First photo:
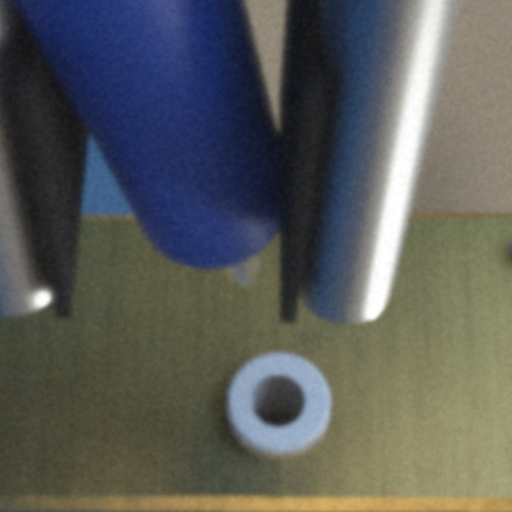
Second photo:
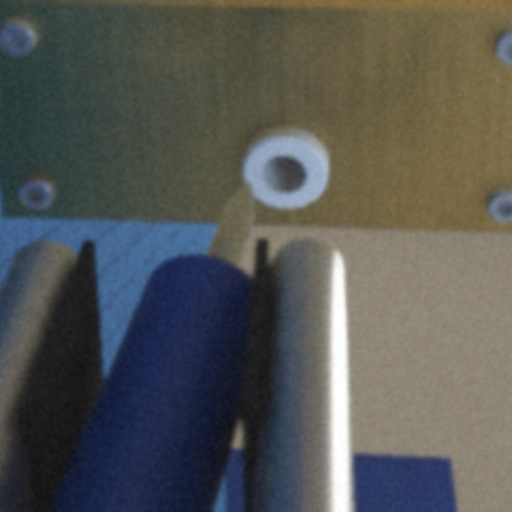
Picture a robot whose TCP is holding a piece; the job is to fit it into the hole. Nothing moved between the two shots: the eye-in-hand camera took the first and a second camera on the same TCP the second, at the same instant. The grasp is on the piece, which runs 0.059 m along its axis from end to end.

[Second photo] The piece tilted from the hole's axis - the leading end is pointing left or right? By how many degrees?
Right, 6°
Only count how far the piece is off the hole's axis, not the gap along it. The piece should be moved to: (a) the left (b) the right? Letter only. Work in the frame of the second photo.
b
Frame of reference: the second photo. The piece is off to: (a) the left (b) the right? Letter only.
a
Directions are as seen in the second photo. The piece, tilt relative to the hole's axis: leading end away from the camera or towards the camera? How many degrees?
Towards, 3°
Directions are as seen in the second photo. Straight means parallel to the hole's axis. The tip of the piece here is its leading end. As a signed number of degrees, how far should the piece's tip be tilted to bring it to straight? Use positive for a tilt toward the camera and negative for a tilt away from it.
-3°
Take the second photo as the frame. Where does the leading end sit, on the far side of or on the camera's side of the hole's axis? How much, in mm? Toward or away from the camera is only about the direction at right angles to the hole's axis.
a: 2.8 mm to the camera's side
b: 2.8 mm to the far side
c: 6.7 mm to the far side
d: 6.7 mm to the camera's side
d
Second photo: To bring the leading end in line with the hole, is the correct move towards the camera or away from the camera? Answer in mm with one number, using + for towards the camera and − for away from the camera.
-6.7
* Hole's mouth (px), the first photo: [278, 400]
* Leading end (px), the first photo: [248, 285]
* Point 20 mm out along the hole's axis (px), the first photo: [275, 327]
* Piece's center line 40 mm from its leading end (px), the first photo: [157, 53]
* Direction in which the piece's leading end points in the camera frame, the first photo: [0.15, 0.36, 0.92]
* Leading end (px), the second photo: [249, 184]
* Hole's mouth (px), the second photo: [284, 174]
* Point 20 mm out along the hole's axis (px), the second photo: [268, 284]
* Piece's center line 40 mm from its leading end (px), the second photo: [143, 482]
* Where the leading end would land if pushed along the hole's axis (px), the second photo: [260, 123]
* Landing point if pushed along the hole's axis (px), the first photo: [252, 333]
